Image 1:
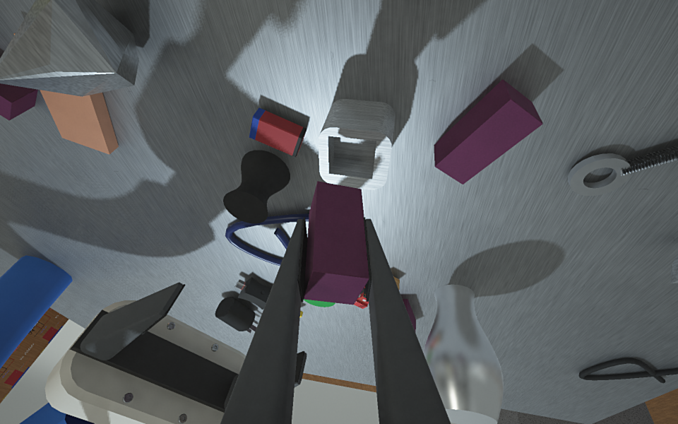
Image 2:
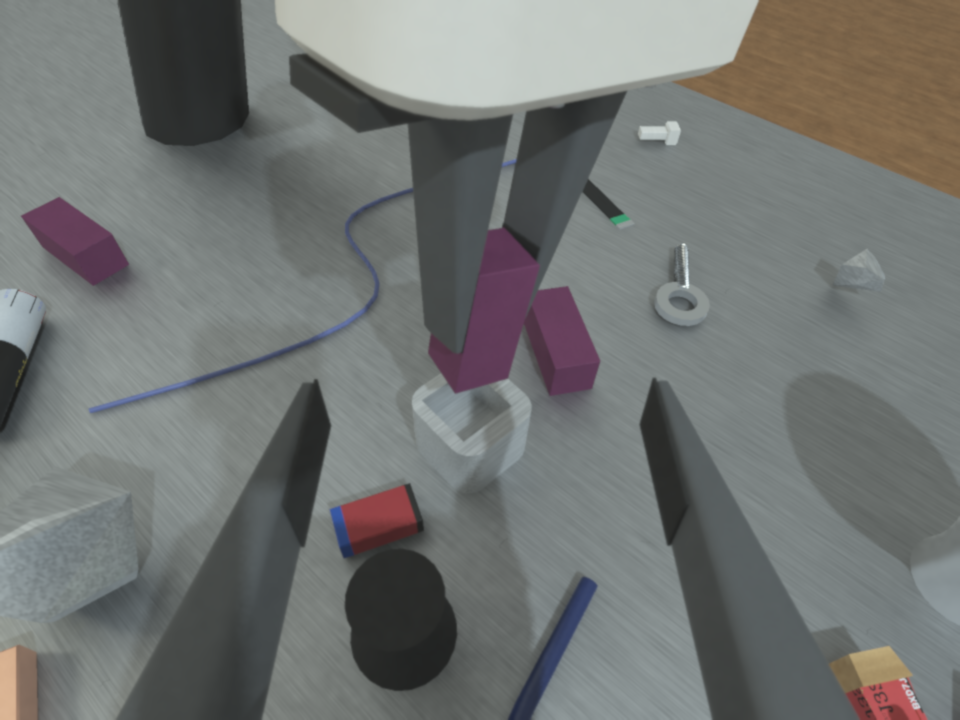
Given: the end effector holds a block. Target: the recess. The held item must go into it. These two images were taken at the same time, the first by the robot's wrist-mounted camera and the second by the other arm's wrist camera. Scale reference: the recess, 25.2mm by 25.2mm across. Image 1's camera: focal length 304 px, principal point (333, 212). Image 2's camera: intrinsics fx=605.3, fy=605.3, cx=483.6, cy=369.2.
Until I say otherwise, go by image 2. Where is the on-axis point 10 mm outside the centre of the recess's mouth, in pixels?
(467, 388)
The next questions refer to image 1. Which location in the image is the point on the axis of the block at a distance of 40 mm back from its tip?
(334, 270)
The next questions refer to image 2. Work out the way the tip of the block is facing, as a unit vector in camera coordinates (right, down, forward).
[-0.17, 0.71, 0.68]
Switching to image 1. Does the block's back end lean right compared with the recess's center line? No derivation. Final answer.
yes
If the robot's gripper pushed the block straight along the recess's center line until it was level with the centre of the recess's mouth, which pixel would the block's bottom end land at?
(344, 163)
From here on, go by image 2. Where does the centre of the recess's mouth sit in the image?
(466, 403)
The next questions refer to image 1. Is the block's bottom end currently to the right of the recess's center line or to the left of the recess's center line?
left
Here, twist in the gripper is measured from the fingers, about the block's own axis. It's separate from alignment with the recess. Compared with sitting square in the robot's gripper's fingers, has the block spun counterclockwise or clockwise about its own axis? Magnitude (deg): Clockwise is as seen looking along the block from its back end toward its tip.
clockwise, 14°
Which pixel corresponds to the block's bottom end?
(334, 200)
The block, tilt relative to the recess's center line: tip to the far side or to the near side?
far side
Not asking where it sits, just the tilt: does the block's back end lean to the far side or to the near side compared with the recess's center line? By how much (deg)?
near side, 3°
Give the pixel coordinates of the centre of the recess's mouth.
(351, 158)
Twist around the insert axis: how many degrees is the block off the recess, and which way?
14°, clockwise
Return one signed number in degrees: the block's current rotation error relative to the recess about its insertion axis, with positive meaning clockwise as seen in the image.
14
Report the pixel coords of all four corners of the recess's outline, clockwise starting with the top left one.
(327, 135), (376, 141), (372, 179), (328, 173)
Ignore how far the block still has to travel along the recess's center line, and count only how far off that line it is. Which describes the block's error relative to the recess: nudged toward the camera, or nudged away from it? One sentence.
It's nudged away from the camera.
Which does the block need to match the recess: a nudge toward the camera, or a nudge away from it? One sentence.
It needs a nudge toward the camera.
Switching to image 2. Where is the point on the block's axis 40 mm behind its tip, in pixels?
(487, 273)
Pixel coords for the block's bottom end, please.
(467, 366)
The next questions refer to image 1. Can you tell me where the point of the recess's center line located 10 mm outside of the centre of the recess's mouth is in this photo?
(348, 169)
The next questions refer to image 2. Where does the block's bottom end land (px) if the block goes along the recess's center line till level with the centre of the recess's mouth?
(466, 413)
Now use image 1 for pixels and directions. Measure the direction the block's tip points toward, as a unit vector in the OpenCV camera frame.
[0.00, -0.72, 0.69]
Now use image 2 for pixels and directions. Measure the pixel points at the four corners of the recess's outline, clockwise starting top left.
(421, 400), (469, 367), (511, 405), (463, 441)
